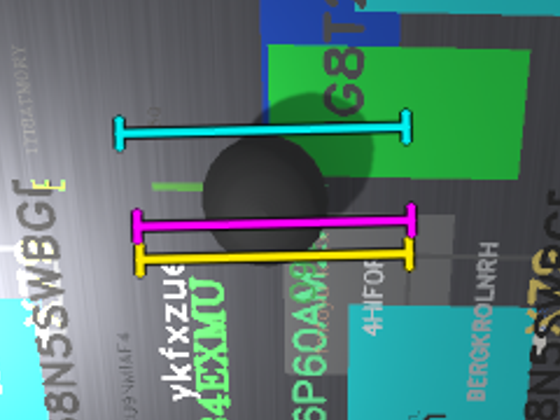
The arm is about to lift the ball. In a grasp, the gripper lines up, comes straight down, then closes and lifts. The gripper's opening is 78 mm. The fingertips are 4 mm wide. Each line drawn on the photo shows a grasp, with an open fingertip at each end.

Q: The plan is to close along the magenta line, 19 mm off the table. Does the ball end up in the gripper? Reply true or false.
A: true
